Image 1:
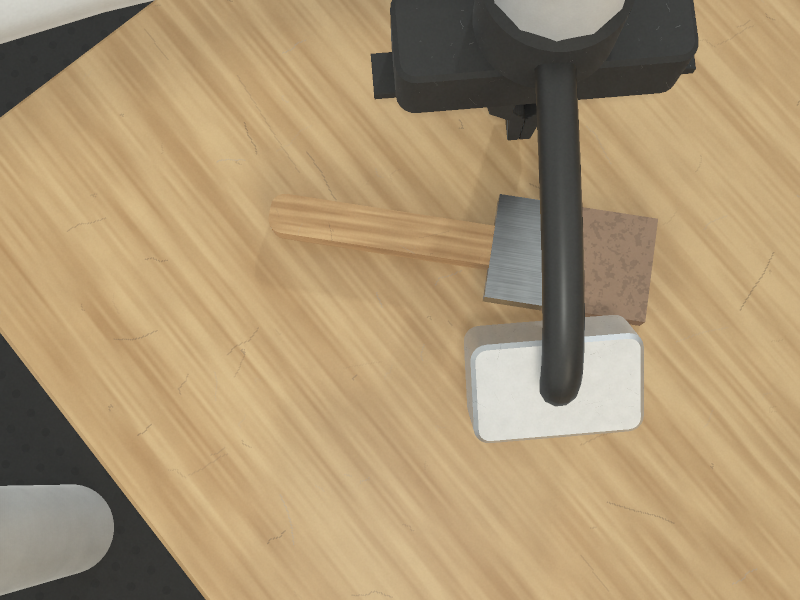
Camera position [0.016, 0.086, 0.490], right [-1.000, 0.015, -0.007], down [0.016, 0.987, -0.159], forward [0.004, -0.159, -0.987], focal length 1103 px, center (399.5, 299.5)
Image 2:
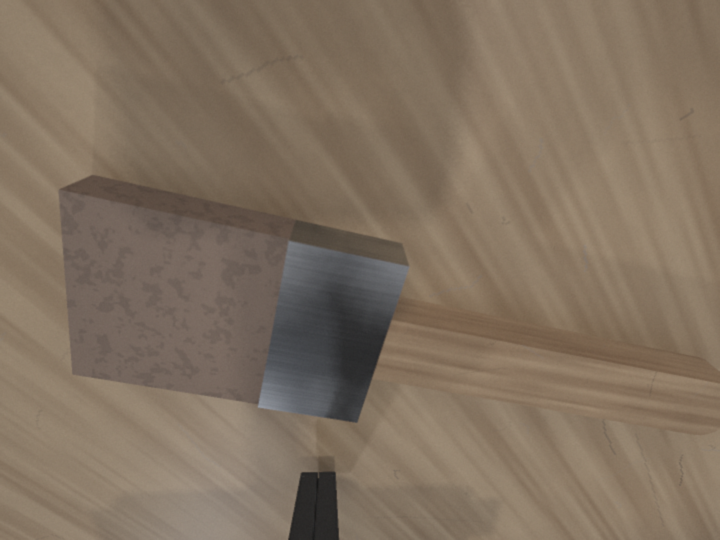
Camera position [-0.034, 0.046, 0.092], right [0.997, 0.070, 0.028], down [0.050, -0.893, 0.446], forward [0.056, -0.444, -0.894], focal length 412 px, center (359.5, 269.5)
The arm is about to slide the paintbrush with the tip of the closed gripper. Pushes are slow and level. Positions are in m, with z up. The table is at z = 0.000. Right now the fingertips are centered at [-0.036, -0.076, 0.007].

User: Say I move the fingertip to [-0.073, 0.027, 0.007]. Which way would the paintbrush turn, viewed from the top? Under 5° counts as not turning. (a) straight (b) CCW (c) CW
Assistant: c

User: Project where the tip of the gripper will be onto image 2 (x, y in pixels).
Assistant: [144, 157]

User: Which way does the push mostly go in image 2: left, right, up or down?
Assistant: up

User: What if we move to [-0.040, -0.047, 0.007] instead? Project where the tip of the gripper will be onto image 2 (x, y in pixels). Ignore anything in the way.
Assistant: [309, 430]

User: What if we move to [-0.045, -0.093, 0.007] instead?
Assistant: [292, 529]
